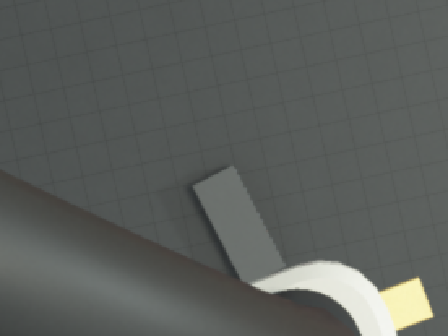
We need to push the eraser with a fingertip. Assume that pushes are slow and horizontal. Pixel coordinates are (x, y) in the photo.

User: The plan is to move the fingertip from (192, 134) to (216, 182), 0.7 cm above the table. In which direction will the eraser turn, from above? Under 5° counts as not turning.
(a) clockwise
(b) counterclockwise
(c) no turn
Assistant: c

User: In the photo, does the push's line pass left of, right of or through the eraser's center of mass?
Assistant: Through it

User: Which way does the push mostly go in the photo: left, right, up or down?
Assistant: down
